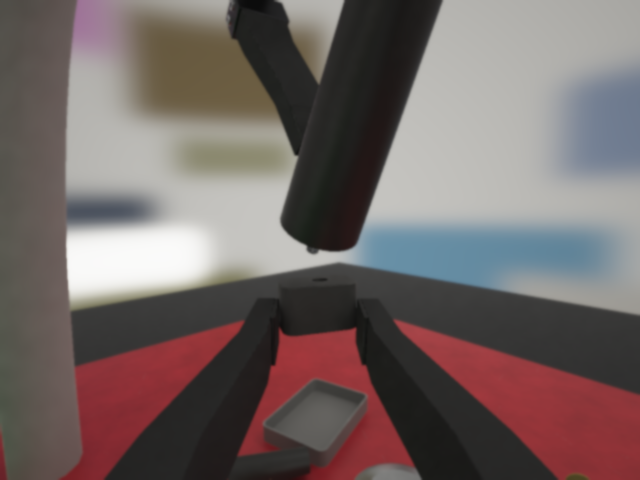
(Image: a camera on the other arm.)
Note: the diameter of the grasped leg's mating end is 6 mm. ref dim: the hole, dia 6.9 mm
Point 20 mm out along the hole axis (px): x=319, y=234
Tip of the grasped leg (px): x=312, y=250
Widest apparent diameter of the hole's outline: 15 px
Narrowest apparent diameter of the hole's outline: 3 px
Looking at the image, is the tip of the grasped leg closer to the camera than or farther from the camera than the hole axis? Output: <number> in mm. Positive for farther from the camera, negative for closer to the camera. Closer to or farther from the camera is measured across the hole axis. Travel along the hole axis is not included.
-1.9
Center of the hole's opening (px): x=319, y=279
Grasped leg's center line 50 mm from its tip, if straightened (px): x=309, y=132
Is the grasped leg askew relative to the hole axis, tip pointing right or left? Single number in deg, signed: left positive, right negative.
+16
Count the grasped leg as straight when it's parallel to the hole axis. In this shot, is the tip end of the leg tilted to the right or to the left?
It's tilted to the left.
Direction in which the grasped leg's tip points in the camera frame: [-0.26, 0.80, 0.54]
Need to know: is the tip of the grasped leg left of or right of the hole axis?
Left
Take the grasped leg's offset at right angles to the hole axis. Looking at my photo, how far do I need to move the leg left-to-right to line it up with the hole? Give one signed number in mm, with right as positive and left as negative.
+3.2 mm
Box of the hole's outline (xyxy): [312, 277, 327, 281]
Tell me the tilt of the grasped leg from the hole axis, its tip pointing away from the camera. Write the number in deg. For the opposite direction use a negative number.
+28
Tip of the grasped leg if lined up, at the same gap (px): x=319, y=249
